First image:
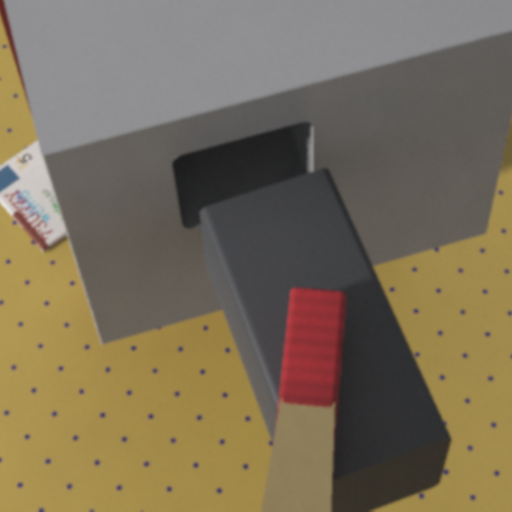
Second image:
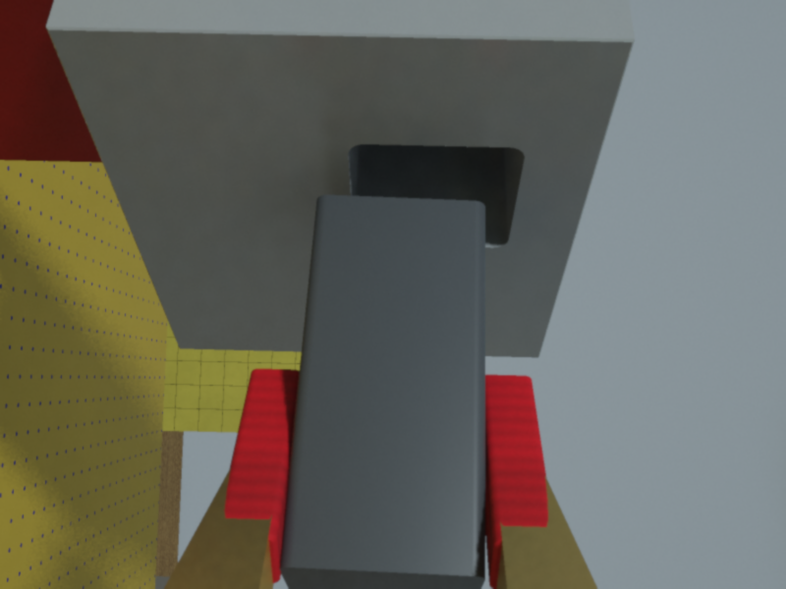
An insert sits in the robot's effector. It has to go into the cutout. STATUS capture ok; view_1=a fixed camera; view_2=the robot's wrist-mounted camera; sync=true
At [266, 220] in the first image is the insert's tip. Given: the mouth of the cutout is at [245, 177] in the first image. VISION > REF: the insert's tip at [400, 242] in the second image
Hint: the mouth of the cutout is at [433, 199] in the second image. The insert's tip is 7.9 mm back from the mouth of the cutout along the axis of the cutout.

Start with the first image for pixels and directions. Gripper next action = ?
Swing the insert's back end 3° left, pivoting on its tip. Shift the insert 1.0 mm left and 5.8 mm closer to the camera. Then guide it straight in.
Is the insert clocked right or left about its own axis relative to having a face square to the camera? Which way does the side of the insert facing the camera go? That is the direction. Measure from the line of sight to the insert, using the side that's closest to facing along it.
Right
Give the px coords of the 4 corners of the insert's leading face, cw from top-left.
[199, 208], [329, 166], [327, 231], [207, 271]
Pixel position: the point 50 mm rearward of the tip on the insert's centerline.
[359, 445]
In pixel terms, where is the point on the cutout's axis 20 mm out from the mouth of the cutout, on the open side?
[274, 260]
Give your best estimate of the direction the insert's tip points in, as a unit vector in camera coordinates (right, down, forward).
[-0.34, -0.77, 0.54]
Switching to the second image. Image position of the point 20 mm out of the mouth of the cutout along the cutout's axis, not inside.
[432, 298]
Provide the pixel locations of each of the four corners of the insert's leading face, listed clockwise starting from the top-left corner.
[315, 194], [486, 201], [472, 283], [326, 277]
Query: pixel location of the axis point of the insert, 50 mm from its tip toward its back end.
[385, 533]
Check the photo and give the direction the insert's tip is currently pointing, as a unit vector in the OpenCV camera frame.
[0.05, -0.88, 0.47]
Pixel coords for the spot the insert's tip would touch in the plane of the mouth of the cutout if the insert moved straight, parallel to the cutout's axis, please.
[401, 205]
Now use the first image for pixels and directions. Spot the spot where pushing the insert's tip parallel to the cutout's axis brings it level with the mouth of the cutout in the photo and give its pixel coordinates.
[255, 189]
